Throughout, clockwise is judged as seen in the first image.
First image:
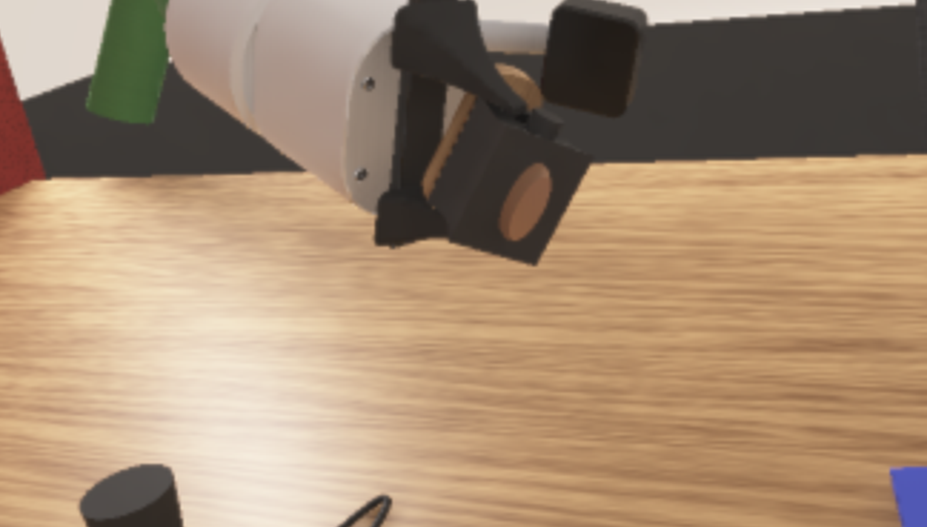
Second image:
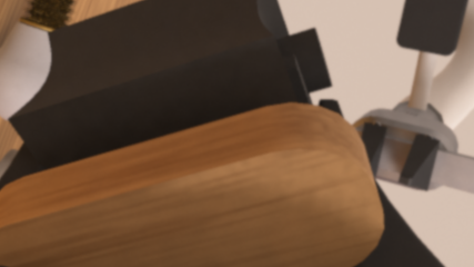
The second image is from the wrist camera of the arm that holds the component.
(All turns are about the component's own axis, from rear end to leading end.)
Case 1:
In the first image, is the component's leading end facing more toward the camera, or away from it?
toward
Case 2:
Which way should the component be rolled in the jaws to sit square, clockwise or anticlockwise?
anticlockwise
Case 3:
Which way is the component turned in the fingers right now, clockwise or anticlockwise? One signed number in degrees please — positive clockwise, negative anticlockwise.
+20
